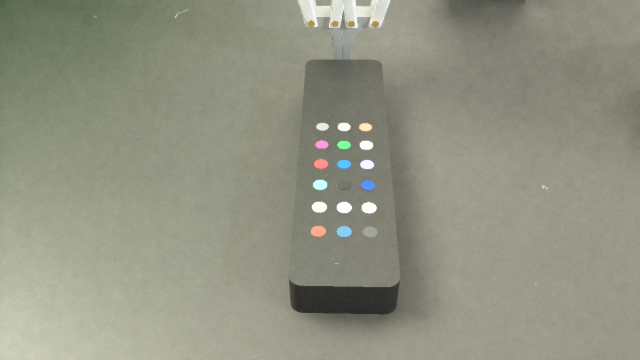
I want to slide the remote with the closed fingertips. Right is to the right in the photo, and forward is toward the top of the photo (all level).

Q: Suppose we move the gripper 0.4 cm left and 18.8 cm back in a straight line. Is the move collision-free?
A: No
